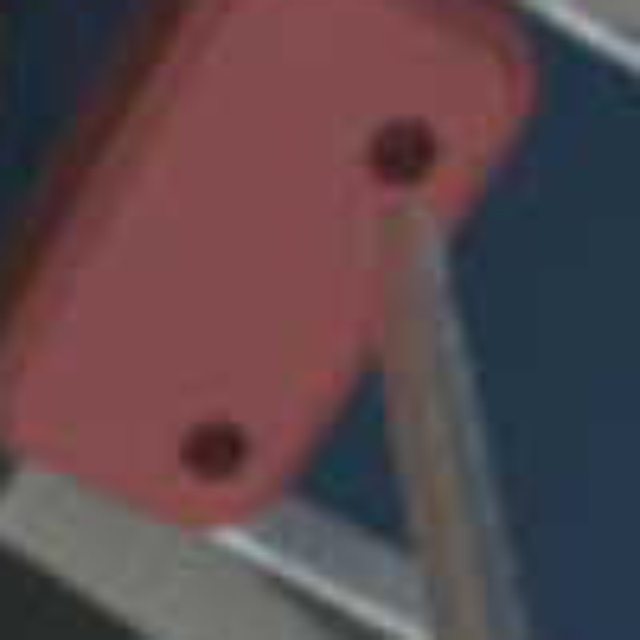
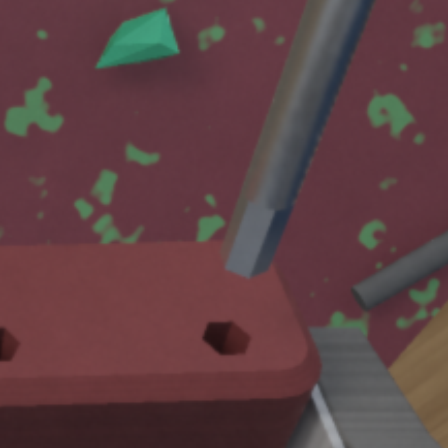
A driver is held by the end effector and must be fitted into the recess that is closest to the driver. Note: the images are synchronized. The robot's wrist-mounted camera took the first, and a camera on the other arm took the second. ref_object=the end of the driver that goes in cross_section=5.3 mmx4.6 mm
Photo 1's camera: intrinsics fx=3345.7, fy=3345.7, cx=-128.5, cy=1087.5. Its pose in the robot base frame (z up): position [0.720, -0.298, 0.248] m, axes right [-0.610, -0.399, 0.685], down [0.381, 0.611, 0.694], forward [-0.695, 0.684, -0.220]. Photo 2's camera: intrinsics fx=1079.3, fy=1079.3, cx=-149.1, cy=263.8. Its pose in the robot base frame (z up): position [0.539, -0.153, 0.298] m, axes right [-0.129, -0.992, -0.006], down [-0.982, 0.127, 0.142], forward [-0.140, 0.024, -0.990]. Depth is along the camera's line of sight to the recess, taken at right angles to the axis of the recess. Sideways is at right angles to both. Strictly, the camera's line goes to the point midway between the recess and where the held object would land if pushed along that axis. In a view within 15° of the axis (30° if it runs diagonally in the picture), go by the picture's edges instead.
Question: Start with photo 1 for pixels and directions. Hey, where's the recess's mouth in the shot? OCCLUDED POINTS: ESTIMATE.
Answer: [401, 153]

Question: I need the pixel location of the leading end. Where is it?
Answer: [398, 228]

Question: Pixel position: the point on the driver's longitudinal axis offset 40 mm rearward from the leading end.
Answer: [457, 527]

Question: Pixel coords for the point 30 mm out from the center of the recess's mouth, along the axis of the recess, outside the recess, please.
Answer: [447, 361]

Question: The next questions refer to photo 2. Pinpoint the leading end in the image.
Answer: [243, 263]

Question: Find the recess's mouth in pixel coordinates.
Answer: [226, 337]

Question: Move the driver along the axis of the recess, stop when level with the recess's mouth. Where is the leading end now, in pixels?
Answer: [217, 331]

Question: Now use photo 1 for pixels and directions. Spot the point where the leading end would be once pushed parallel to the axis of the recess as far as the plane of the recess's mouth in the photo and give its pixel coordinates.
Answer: [383, 155]

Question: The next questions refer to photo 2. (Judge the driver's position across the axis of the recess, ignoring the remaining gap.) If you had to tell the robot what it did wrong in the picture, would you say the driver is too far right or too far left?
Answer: I'd say it's too far left.

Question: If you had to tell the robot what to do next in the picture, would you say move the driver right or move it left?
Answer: I'd say move it right.

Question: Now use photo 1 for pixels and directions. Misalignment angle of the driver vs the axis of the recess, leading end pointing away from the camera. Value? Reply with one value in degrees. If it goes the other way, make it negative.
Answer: 1
